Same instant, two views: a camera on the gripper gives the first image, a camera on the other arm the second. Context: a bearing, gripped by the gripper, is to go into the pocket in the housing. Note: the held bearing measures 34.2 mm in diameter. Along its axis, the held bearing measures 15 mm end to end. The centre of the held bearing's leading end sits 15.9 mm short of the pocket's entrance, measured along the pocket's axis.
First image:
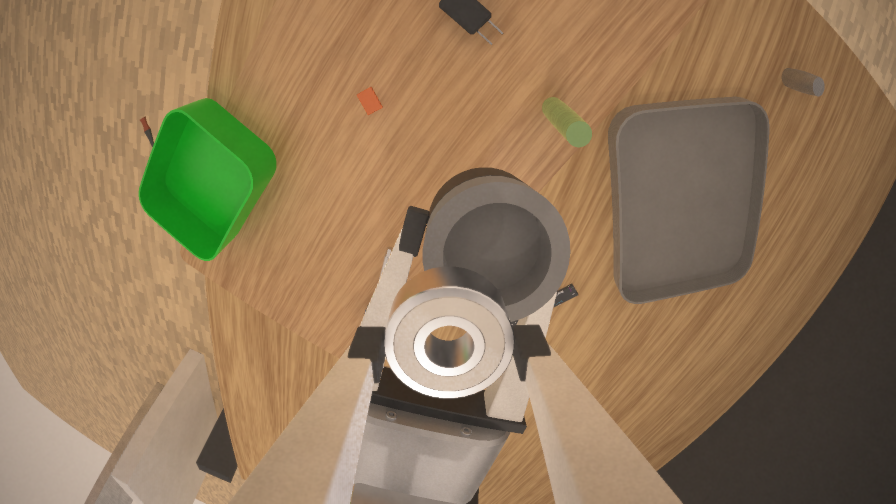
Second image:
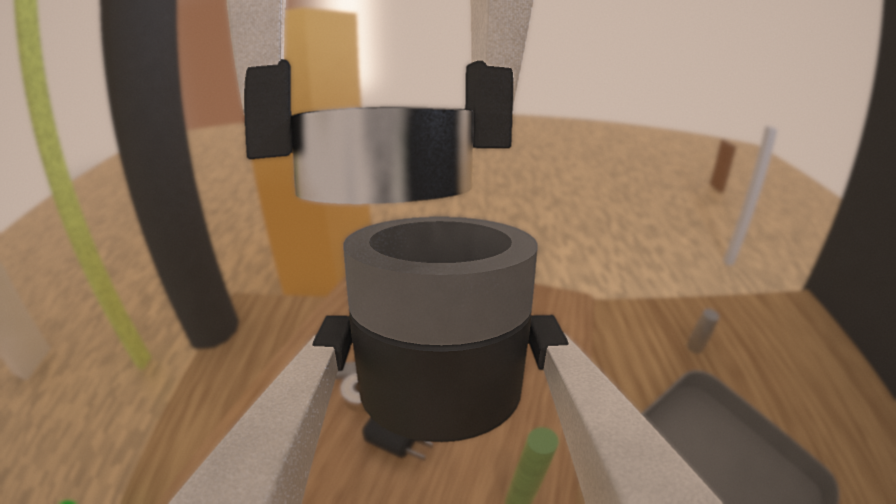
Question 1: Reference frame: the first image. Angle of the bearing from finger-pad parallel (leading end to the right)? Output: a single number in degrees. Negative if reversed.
0

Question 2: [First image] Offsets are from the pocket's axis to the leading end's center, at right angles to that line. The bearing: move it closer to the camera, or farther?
Closer

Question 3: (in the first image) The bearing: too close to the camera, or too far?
Too far
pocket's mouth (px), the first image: x=498, y=257
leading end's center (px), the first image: x=448, y=321
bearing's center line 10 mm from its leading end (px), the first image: x=449, y=338
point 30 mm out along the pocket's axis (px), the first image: x=513, y=296
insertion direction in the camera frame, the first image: [-0.01, -0.31, 0.95]
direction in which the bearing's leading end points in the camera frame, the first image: [-0.01, -0.30, 0.95]
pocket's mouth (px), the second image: x=440, y=238
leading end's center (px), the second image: x=383, y=186
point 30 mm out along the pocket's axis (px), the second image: x=441, y=115
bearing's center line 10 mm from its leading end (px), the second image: x=382, y=135
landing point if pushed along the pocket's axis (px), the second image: x=386, y=264
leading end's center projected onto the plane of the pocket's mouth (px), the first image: x=447, y=298
